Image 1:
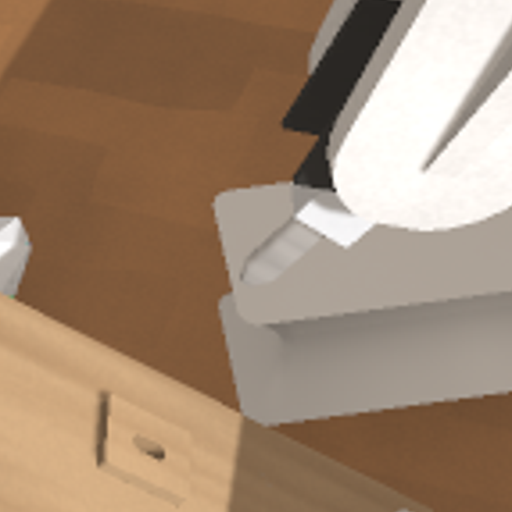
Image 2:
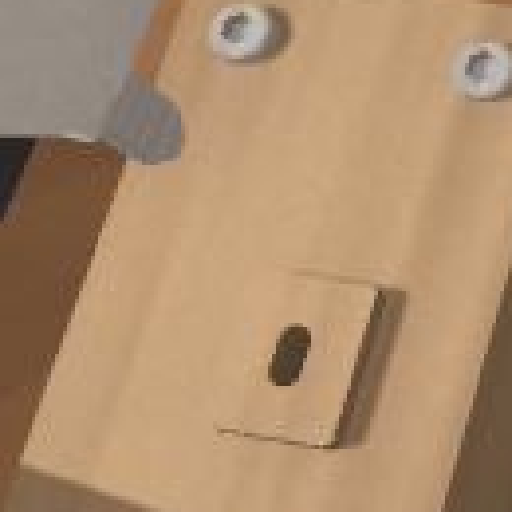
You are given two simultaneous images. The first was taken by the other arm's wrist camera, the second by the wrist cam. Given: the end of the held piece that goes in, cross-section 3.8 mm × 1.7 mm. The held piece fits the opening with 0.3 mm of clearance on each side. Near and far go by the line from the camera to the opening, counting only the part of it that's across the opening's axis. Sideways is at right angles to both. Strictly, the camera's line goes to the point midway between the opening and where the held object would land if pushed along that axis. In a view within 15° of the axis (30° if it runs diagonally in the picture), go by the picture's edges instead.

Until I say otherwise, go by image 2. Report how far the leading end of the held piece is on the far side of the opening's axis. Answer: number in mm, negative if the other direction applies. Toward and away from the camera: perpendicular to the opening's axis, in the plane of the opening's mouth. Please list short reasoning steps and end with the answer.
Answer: Image 2: tip at (177, 146), opening at (290, 355)
Image 1: tip at (245, 282), opening at (149, 446)
Let g be the gap along the axis, d the offset away from image 2's camera, and s the offset downward in image 2
s ≈ -7.3 mm
In image 2 it looks 10.9 mm out along the axis: 0.47 g + 0.88 d + 0.05 s = 10.9
In image 1 it looks 17.5 mm out along the axis: 0.75 g - 0.63 d + 0.21 s = 17.5
Solving: g = 24.9 mm, d = -0.5 mm
=> -0.5

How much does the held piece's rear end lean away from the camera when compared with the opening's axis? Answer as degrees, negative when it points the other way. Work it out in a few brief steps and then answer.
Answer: Tip at (177, 146)
10 mm back along its center line: (86, 81)
If it were straight, that would be at (76, 79)
The difference has a component of 8.6 px toward the camera
At about 17.97 px/mm, that's 8.6 / 17.97 = 0.5 mm
Its rear end leans asin(0.5 / 10) = 3° that way, so its tip points away from the camera
=> -3

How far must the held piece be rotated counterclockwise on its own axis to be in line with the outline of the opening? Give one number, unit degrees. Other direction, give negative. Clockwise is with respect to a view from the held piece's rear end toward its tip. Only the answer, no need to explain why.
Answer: 1

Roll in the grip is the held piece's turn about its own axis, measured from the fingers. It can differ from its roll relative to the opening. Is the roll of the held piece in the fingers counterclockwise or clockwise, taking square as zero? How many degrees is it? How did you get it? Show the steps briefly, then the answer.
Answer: Across its tip, its midline runs from (172, 159) to (181, 134)
Square in the fingers, that would run from (174, 159) to (179, 134)
So it's rolled about 11° clockwise
=> Clockwise, 11°

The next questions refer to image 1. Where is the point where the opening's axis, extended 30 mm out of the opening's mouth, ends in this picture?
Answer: (330, 306)

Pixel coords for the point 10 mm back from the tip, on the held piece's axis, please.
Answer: (311, 223)

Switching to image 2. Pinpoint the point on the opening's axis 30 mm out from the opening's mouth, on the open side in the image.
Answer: (34, 227)

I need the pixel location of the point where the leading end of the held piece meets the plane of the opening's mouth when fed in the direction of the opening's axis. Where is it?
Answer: (358, 268)

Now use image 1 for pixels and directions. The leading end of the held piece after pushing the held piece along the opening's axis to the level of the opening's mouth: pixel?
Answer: (100, 401)
